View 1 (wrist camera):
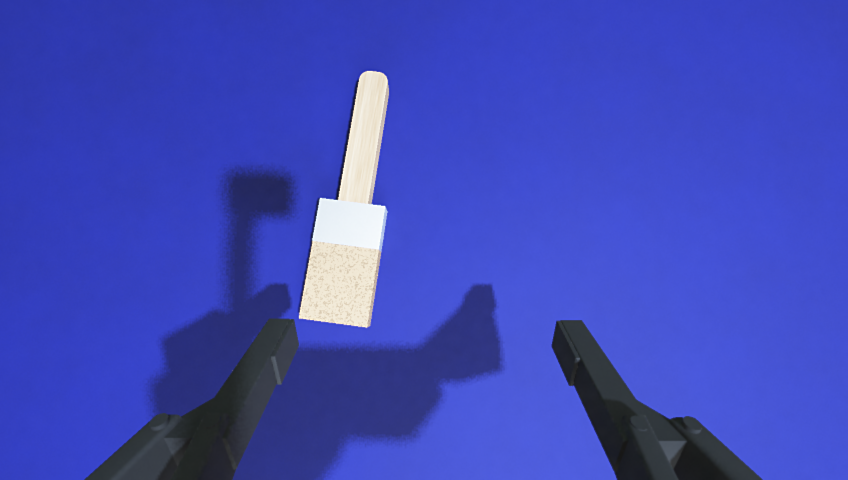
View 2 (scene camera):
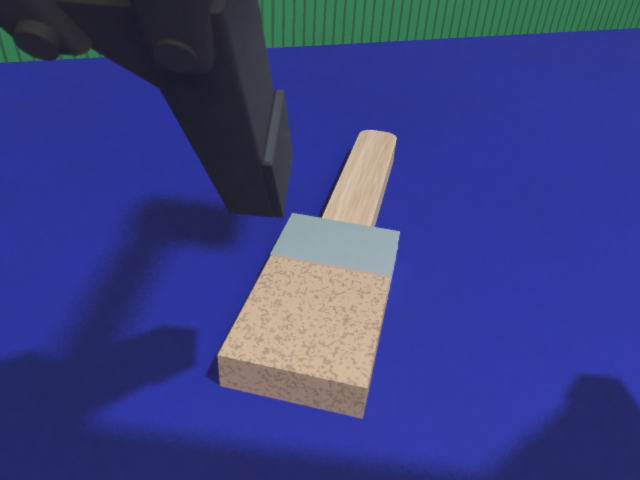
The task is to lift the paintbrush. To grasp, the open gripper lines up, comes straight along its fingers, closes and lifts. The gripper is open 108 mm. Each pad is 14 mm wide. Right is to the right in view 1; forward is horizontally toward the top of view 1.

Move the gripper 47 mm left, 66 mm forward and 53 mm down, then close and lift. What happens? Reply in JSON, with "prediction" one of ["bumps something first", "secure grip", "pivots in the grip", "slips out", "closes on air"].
{"prediction": "secure grip"}

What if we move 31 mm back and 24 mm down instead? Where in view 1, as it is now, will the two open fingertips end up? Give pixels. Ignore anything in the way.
(310, 395) and (539, 396)
